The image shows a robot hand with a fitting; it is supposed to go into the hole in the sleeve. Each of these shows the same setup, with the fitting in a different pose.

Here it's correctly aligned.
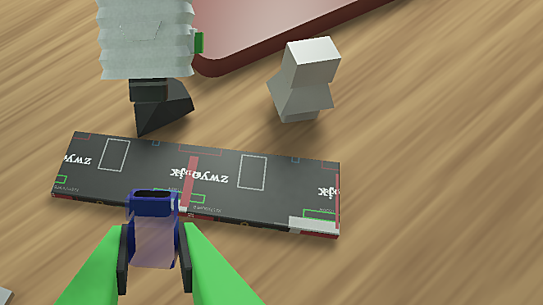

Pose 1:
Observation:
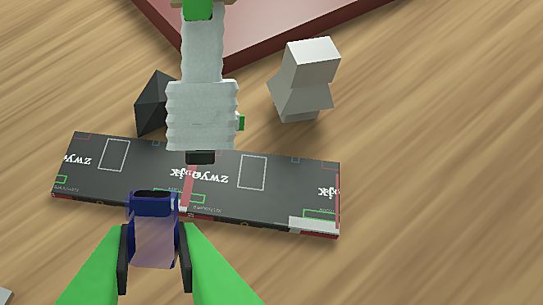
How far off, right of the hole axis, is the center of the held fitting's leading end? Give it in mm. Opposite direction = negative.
16

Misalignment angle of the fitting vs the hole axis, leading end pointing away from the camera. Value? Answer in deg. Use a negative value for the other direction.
0

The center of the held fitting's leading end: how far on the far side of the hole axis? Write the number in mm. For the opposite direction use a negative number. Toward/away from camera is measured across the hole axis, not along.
29

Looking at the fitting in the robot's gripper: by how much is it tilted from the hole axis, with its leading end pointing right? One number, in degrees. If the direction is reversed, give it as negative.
0

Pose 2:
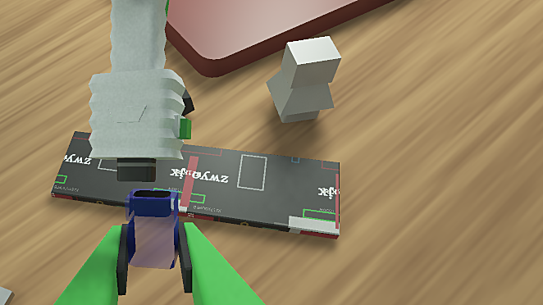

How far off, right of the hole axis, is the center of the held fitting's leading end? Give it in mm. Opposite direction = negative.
-4

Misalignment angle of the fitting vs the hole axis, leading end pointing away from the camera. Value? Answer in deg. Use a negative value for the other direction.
-16

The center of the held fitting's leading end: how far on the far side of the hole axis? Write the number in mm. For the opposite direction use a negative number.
-9

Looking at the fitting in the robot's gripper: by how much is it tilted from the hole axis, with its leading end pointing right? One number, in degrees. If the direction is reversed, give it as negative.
-3

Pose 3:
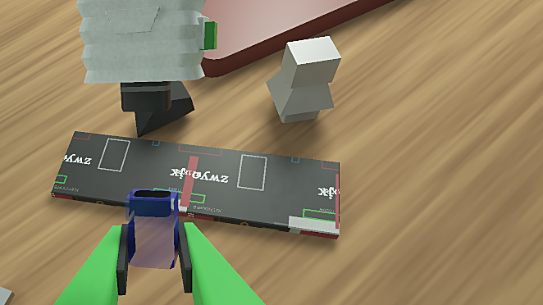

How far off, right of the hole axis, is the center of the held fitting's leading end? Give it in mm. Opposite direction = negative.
-1

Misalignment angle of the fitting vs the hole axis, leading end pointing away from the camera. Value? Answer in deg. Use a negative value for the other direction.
0

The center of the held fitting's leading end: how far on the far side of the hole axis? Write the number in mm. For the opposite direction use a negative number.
-26

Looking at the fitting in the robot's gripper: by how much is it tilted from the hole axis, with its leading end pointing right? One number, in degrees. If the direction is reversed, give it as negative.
0

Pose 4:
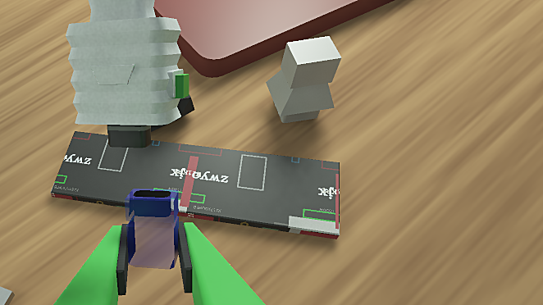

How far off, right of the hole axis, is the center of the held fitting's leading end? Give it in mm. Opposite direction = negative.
-6

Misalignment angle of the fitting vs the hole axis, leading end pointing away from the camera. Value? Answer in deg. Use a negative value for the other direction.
0

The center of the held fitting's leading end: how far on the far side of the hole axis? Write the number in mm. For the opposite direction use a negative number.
-16

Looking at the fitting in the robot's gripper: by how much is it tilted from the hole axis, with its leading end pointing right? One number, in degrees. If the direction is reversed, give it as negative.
0

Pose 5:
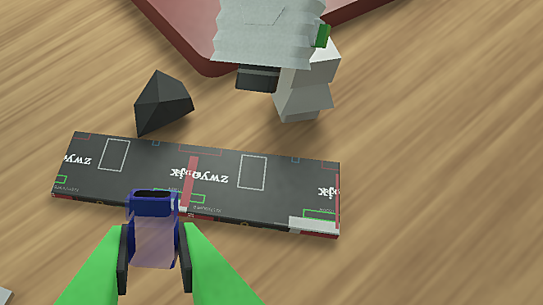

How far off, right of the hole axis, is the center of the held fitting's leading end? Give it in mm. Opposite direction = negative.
28

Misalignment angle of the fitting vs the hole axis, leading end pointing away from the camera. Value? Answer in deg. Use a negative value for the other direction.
-1

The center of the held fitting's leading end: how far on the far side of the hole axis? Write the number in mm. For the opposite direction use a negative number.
0

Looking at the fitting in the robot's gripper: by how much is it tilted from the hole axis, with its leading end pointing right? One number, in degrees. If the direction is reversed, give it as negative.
-8
